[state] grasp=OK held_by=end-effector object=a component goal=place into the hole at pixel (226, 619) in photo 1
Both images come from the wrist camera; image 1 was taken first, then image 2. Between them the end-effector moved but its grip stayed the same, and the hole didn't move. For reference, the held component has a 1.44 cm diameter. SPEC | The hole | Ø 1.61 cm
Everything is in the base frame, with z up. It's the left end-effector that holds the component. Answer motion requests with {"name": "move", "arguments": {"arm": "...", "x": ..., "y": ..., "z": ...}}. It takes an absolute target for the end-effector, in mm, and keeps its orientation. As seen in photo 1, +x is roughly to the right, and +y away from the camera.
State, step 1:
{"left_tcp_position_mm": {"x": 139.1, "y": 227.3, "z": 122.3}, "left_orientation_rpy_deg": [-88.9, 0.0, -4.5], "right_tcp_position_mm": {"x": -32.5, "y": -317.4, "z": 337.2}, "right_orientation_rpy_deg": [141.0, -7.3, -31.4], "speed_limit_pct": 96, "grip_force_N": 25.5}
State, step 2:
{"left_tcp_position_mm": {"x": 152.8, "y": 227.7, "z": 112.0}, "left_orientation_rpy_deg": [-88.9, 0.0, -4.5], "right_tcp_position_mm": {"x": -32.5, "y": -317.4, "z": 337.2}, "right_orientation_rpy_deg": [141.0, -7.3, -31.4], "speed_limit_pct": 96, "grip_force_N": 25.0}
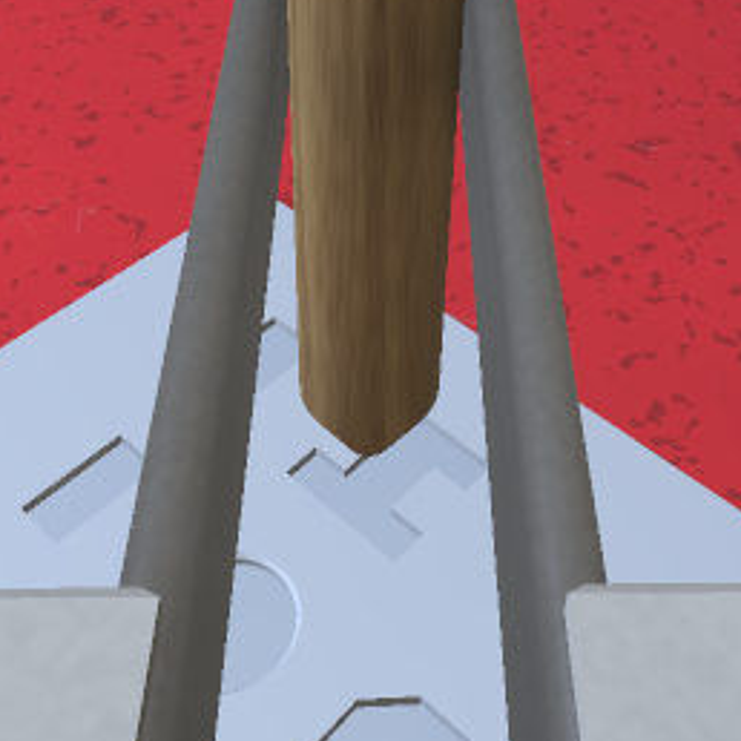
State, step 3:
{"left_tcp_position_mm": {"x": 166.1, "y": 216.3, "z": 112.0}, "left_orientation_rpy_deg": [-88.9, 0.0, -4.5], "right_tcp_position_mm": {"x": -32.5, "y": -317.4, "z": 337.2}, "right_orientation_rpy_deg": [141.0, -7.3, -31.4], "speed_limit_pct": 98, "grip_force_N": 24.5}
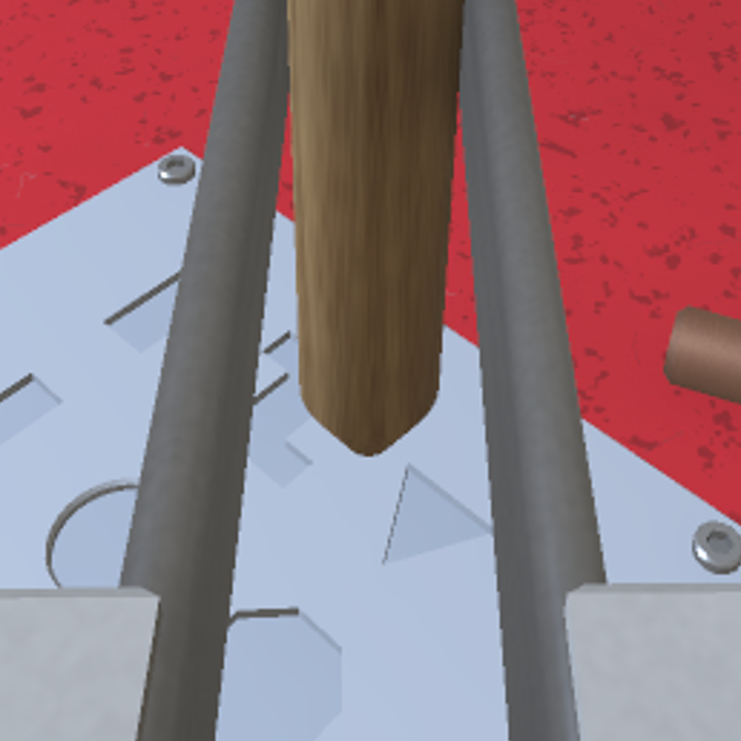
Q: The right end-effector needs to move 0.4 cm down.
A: {"name": "move", "arguments": {"arm": "right", "x": -32.5, "y": -317.4, "z": 333.2}}

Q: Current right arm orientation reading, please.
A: [141.0, -7.3, -31.4]
